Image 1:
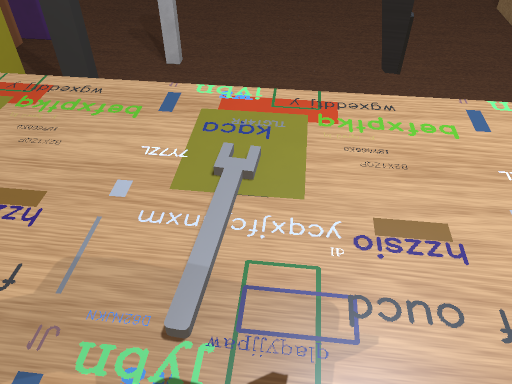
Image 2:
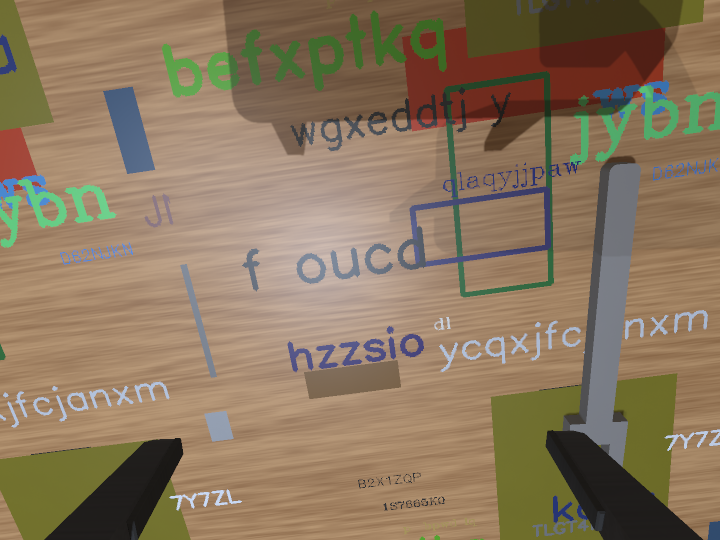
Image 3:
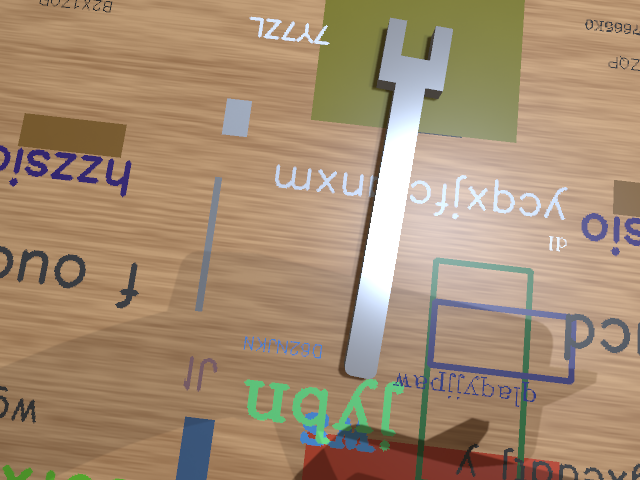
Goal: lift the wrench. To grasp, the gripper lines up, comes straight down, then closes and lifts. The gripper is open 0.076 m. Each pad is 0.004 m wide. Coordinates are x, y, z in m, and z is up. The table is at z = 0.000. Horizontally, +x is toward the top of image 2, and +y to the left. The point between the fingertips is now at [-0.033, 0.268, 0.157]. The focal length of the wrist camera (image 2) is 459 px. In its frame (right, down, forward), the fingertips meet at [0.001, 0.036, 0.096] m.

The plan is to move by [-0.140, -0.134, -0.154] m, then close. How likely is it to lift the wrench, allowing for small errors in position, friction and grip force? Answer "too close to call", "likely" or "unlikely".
too close to call

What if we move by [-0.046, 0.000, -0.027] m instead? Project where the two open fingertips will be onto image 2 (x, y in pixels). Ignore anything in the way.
[234, 514] and [490, 509]

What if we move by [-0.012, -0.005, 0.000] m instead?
[211, 489] and [562, 482]

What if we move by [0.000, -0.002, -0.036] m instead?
[237, 361] and [504, 355]

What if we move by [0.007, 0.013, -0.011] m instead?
[140, 388] and [476, 381]
